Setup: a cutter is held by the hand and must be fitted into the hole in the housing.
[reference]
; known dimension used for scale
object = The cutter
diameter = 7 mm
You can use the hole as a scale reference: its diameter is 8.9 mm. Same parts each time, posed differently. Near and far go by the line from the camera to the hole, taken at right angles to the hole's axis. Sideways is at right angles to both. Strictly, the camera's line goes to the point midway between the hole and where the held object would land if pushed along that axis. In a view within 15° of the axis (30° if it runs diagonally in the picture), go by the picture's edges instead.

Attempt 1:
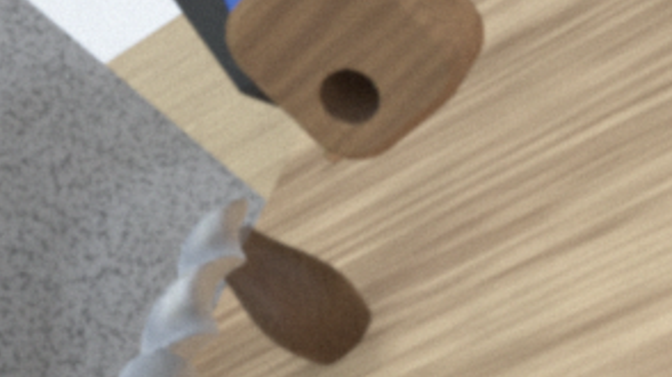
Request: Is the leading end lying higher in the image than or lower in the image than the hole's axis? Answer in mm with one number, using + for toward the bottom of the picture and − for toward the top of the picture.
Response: 7.2
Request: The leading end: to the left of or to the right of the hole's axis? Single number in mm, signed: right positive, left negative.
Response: -8.5
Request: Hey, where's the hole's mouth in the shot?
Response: [349, 98]
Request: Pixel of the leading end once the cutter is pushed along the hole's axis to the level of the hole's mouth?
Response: [298, 144]

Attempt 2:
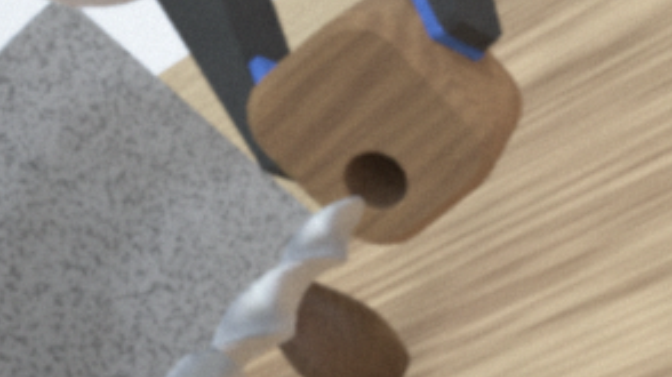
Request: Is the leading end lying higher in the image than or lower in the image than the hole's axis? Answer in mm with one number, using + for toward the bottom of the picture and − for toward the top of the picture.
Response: 0.0
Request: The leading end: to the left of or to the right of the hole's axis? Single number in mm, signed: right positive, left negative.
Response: 0.0
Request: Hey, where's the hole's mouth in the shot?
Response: [375, 182]
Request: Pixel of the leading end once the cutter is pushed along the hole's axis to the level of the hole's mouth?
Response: [375, 182]

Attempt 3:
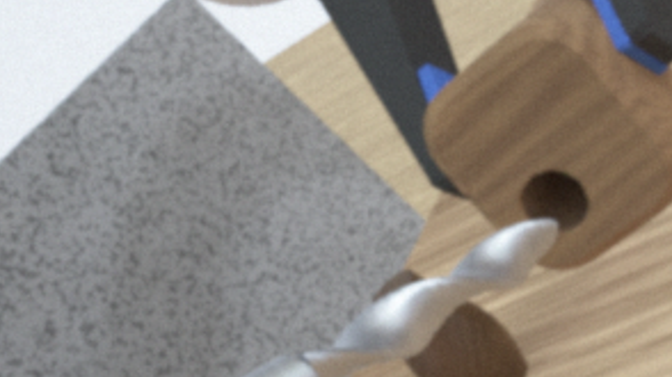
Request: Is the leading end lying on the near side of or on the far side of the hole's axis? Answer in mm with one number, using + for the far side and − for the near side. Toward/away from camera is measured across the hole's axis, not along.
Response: 1.7
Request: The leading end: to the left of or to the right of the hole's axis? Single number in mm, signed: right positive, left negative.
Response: 0.9
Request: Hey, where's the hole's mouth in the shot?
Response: [554, 202]
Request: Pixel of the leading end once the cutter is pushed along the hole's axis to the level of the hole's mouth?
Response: [554, 216]

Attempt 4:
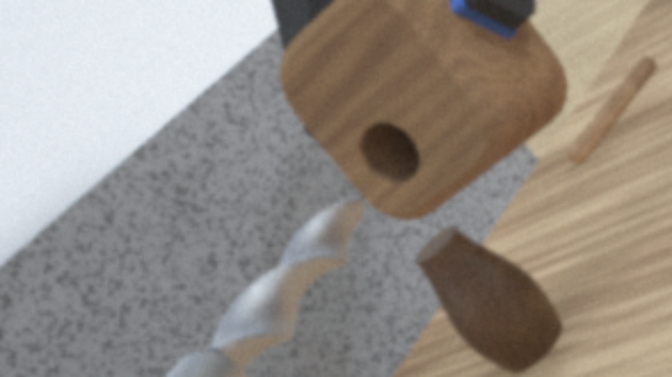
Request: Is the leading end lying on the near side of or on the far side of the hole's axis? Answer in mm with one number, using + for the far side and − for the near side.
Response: 2.3
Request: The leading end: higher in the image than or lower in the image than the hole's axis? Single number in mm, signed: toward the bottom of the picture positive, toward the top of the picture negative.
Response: 4.0
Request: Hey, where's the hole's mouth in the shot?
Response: [389, 154]
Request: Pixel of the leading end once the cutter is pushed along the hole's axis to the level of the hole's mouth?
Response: [394, 185]

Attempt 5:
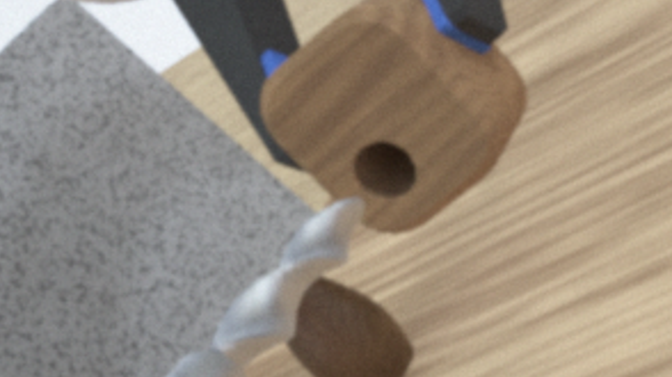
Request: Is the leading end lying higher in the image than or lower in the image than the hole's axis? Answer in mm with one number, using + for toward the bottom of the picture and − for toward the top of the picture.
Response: 0.0
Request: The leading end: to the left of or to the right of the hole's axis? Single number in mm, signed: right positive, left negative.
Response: 0.0
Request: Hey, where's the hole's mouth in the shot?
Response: [384, 171]
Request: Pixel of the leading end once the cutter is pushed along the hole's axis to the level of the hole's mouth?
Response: [384, 171]

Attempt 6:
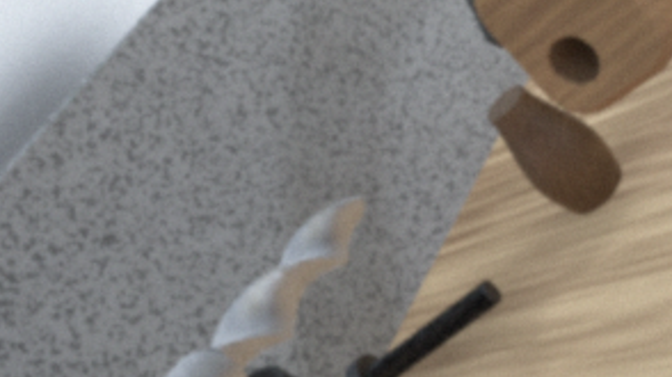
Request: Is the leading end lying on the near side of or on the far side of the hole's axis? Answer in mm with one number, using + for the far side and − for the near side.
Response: 9.9
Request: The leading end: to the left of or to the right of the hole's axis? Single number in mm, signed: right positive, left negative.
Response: -9.7
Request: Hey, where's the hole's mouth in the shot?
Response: [574, 62]
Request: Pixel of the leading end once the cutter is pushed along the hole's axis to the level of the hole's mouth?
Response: [496, 60]

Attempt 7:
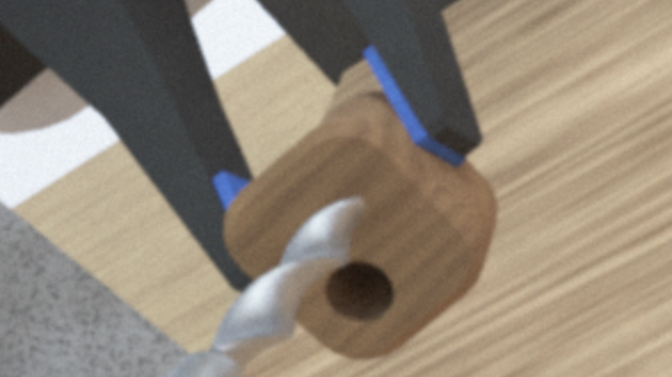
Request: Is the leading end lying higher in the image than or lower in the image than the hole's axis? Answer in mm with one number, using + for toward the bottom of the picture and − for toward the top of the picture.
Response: -12.0
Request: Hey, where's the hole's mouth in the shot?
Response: [359, 293]
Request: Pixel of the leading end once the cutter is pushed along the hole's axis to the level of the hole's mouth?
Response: [353, 208]

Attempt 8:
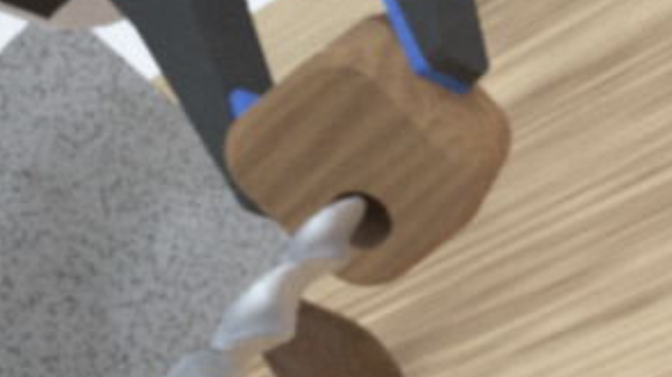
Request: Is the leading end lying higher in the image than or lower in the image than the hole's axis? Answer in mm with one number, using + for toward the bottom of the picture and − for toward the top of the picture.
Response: -3.1
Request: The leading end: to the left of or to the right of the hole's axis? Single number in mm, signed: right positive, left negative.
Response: 0.7
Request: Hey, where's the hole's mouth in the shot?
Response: [358, 222]
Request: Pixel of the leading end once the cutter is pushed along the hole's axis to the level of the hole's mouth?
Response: [360, 201]
